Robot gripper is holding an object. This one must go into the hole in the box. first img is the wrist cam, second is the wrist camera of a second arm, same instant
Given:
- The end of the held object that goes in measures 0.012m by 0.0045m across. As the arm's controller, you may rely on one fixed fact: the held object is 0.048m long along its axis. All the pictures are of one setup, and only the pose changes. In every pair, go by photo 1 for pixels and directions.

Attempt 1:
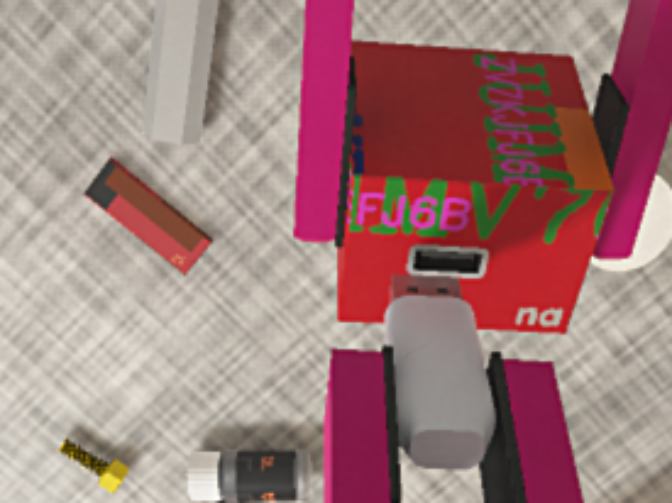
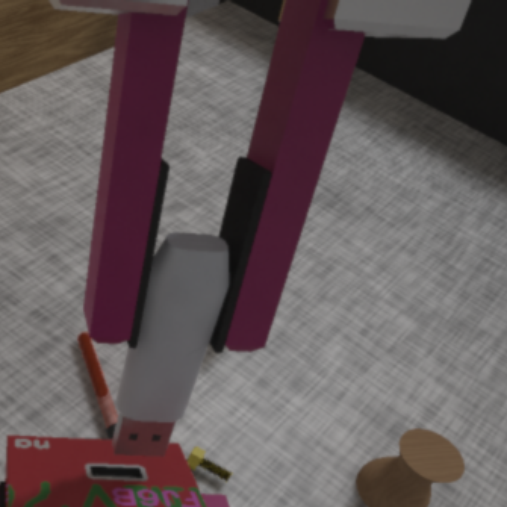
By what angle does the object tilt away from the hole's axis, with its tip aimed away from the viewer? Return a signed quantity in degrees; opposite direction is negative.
11

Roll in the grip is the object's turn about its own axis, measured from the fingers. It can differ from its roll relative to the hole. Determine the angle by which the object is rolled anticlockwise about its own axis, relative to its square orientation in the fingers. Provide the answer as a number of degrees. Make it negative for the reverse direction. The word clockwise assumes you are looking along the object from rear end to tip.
2

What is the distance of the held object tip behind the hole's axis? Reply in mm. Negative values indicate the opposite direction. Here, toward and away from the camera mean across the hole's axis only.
0.4

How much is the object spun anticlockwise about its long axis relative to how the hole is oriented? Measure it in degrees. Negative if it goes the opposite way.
2

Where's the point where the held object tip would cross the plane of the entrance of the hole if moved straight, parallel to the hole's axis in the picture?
(421, 266)

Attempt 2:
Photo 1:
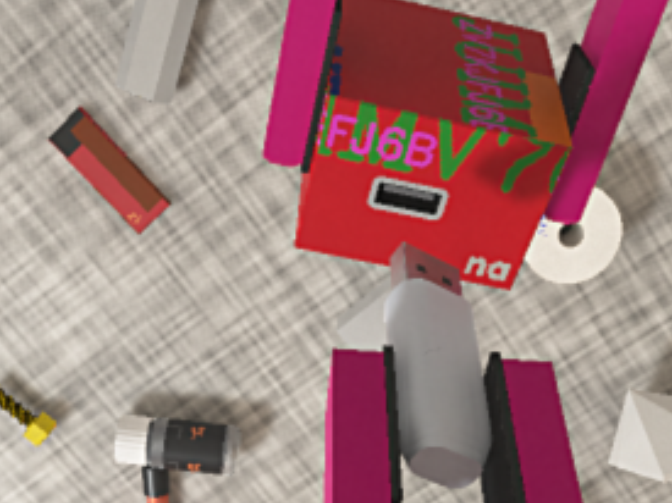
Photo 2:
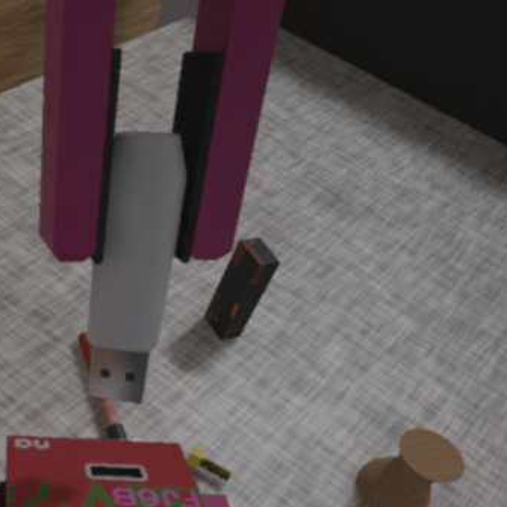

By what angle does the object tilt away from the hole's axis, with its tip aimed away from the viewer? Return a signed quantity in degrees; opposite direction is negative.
-1

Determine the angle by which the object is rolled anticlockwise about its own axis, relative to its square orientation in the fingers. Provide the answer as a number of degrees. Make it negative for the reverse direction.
-25

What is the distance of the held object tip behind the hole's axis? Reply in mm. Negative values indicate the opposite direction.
1.0

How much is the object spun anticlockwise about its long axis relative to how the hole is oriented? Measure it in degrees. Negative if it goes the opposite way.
-18

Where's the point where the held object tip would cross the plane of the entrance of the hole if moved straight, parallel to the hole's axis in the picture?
(422, 202)
